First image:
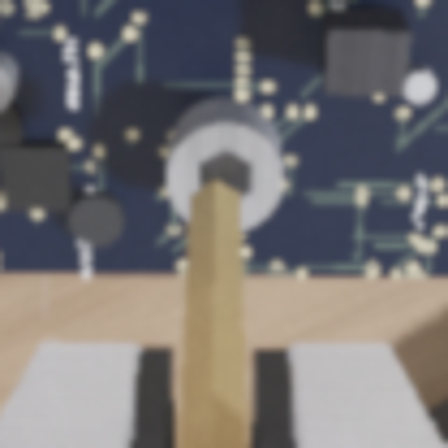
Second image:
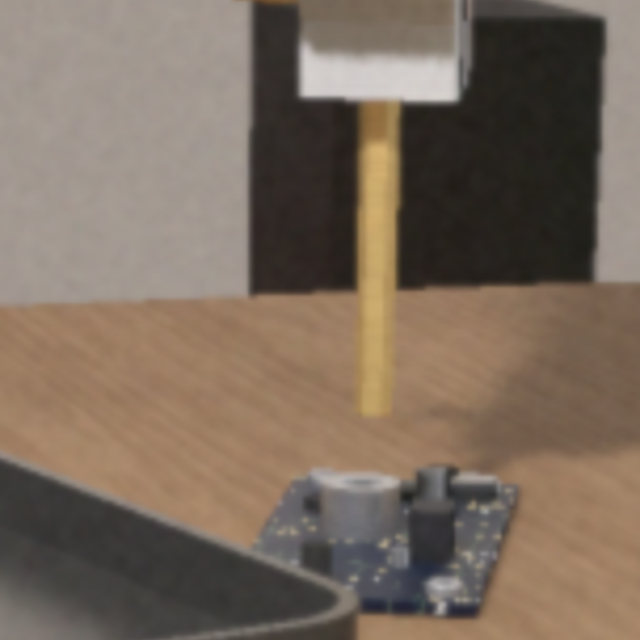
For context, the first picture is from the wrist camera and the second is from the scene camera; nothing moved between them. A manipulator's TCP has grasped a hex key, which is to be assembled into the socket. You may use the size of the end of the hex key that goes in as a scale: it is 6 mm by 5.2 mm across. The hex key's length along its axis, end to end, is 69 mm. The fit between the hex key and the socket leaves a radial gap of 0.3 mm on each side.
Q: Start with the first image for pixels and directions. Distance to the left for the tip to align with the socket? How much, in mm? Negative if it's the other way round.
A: -1.1
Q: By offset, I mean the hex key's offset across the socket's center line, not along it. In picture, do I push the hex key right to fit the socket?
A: Yes
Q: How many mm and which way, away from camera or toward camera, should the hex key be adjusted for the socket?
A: 1.6 mm away from the camera.
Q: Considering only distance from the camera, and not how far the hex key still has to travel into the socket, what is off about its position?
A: It is too close to the camera
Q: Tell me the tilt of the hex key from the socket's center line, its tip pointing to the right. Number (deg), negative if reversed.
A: 0
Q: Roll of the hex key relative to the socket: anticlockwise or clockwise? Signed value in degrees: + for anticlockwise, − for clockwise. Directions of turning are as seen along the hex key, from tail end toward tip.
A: 0
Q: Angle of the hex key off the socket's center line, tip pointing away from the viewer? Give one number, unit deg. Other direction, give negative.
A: 0
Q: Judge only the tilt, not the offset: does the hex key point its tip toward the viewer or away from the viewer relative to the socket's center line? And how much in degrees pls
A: 0 deg
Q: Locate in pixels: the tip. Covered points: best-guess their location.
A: [214, 206]
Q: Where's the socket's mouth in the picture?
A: [224, 179]
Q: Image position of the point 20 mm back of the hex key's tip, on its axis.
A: [214, 298]
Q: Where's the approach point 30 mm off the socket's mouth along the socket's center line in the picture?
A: [225, 310]
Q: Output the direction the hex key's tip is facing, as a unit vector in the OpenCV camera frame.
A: [0.03, -0.56, 0.83]
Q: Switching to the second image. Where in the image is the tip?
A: [373, 414]
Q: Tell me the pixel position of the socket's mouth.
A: [361, 481]
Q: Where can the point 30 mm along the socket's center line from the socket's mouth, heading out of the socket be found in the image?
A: [365, 293]
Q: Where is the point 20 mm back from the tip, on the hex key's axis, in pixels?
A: [376, 288]
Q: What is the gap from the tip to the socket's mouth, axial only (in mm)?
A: 10.7 mm
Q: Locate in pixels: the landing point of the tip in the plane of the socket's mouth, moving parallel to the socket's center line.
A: [372, 480]
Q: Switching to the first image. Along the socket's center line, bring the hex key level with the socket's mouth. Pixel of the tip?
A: [215, 165]
